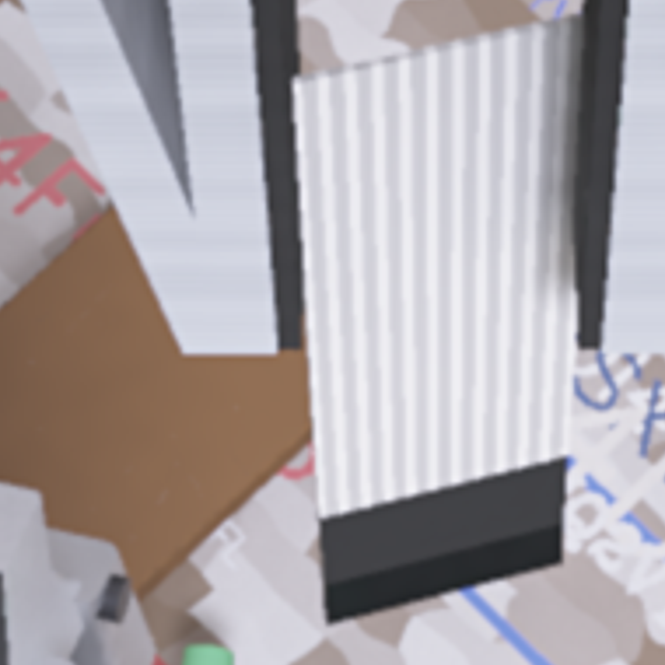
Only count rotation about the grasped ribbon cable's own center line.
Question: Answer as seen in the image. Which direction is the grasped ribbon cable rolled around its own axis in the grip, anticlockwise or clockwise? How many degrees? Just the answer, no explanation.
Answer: 18.0° anticlockwise
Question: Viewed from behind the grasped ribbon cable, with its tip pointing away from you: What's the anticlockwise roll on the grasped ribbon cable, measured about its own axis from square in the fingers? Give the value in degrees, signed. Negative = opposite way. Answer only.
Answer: 18.0
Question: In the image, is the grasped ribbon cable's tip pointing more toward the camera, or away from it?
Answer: Away
